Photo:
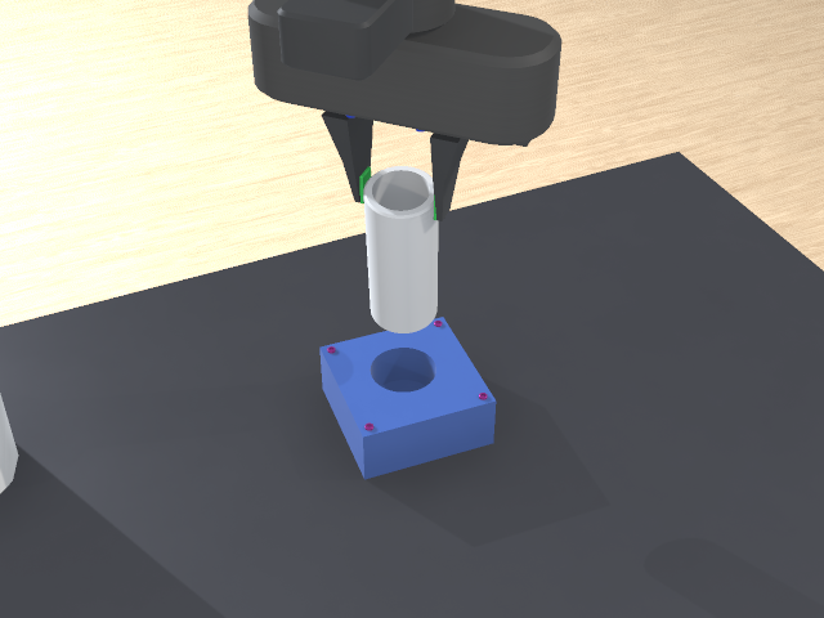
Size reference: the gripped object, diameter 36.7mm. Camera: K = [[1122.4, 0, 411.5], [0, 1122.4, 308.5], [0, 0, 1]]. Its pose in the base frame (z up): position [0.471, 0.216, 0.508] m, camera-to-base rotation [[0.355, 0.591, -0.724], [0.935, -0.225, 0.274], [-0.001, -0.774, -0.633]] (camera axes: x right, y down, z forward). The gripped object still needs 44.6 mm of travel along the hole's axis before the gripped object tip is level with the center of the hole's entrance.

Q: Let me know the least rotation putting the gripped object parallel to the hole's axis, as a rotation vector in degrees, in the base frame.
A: [-4, -10, 0]
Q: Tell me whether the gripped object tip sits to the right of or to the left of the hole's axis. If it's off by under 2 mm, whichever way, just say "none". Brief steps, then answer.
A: Leading end at [403, 307], hole at [403, 369]
Gap along the axis ≈ 44.6 mm
Pushed straight in, it lands at [404, 367]
Its miss has a component of 0.9 px to the right
Scale that way ≈ 1.75 px/mm
Offset = 0.9 / 1.75 = 0.5 mm
Answer: none
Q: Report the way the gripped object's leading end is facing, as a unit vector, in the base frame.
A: [-0.17, 0.08, -0.98]
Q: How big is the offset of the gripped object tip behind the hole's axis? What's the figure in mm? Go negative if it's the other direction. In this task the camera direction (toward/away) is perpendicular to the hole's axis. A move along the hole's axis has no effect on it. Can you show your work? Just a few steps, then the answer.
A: Leading end at [403, 307], hole at [403, 369]
Gap along the axis ≈ 44.6 mm
Pushed straight in, it lands at [404, 367]
Its miss has a component of 1.6 px away from the viewer
Scale that way ≈ 1.18 px/mm
Offset = 1.6 / 1.18 = 1.4 mm
Answer: 1.4
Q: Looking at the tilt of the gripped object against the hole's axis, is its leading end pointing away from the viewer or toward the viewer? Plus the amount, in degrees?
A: away, 11°
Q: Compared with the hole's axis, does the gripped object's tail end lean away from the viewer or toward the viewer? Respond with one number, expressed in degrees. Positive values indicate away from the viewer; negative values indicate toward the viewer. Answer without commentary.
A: -11
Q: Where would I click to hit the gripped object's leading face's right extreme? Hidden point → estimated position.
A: [437, 306]
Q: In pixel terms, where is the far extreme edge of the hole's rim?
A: [403, 347]
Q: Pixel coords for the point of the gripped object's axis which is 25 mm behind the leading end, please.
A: [403, 277]
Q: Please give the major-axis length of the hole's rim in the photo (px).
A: 66 px
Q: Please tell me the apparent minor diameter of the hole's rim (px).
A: 44 px
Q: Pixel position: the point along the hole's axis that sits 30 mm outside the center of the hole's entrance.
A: [403, 329]
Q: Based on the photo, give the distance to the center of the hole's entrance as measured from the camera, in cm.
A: 64.2 cm
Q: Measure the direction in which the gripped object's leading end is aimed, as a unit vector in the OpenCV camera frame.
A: [0.01, 0.64, 0.77]
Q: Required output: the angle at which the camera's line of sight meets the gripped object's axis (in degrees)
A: 40°
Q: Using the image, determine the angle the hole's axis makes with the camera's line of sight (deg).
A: 48°
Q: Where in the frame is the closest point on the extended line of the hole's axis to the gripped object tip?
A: [402, 308]
